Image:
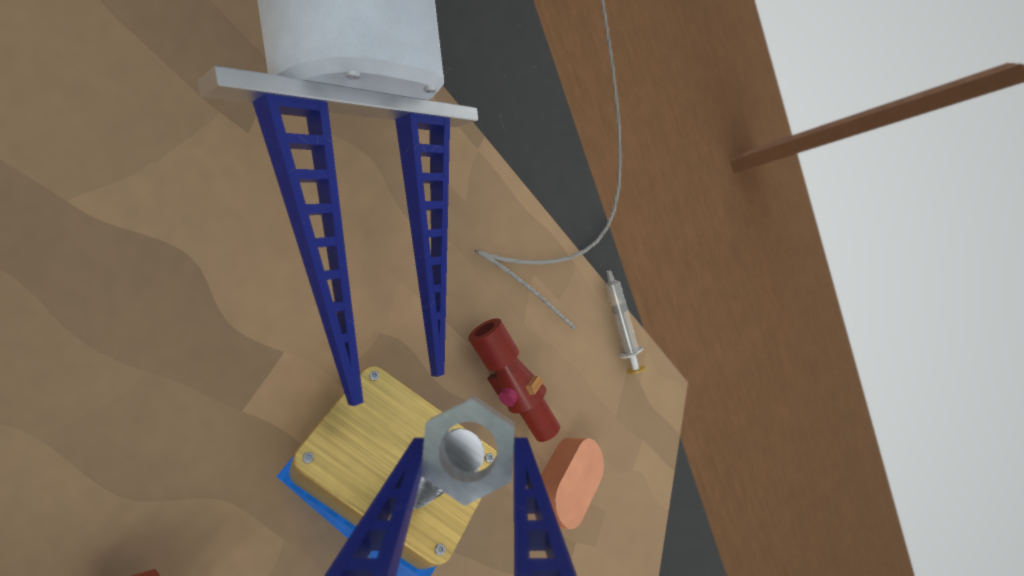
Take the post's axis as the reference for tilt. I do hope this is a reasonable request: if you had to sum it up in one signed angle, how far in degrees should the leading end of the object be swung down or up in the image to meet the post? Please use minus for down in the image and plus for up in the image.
-25°
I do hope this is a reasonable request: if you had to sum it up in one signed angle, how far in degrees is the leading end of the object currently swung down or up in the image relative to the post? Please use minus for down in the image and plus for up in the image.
+25°
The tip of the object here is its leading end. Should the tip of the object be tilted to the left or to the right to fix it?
The tip should be tilted to the left.
